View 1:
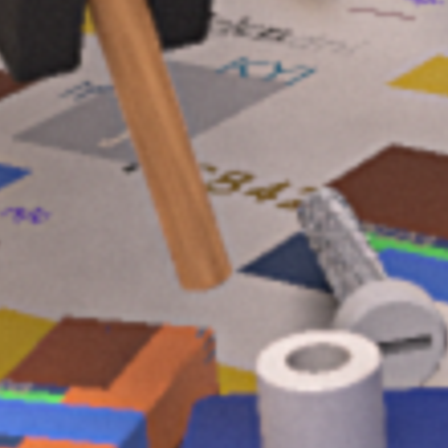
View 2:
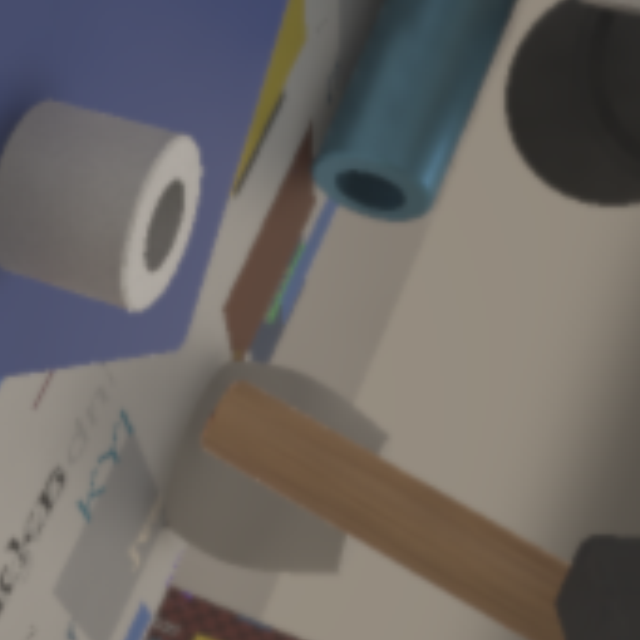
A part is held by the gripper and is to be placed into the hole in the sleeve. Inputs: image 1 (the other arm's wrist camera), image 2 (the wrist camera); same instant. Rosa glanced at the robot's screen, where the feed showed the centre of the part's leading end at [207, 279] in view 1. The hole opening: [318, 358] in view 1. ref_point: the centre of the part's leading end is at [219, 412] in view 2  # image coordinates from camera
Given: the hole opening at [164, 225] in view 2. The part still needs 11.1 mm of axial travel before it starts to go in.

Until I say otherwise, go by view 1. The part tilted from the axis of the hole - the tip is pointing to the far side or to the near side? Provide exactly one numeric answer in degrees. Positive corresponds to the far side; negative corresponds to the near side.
1
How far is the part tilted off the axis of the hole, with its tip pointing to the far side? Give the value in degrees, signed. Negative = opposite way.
1
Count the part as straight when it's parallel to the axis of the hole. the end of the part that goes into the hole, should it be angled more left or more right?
left
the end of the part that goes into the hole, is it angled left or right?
right
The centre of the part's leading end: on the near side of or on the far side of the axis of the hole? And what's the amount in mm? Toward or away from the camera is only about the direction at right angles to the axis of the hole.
Far side, 4.9 mm
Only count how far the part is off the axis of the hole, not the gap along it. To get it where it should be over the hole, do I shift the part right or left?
right
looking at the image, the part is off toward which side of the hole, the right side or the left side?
the left side
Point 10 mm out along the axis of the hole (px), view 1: [313, 292]
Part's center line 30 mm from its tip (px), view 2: [522, 587]
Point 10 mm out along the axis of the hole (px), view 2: [263, 254]
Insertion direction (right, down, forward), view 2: [-0.86, -0.32, 0.39]
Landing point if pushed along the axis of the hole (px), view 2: [111, 374]
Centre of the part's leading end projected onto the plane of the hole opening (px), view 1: [214, 351]
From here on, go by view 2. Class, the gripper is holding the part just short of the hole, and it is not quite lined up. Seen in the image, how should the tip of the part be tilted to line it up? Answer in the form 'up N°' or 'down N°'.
down 11°
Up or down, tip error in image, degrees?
Up 11°
